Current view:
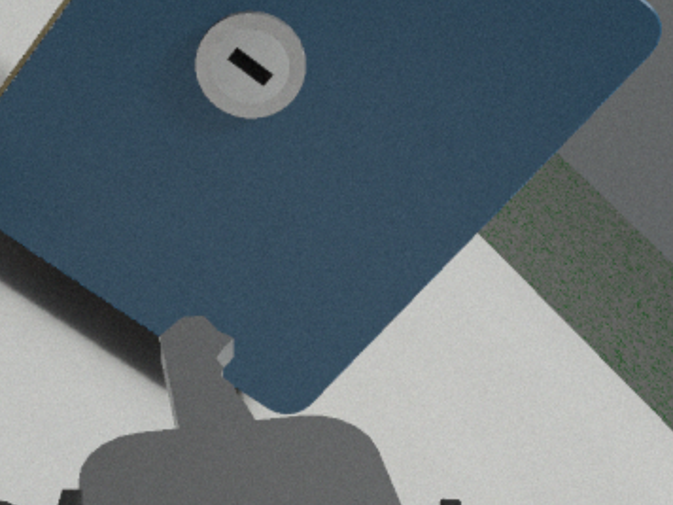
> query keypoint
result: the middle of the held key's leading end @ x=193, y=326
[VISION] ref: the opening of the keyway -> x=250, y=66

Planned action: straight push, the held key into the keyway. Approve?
Not yet. Swing the held key's tail end 14 degrees left, pivoting on its tip. Roll it 36 degrees clockwise, as seen from its tail end. Shift the held key 2 mm right and 1 mm to the far side. Then guide it straight in.
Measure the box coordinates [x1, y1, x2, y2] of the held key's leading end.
[182, 315, 203, 336]
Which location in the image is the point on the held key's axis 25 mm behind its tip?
x=232, y=486
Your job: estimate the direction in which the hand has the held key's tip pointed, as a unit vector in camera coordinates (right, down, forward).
[-0.19, -0.46, 0.87]
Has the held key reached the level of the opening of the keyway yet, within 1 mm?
no
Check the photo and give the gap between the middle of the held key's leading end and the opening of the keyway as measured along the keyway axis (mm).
89 mm
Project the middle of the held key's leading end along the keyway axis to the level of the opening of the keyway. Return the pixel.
x=241, y=57
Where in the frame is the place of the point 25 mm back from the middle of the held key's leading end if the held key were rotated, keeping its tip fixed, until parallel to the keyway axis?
x=165, y=476
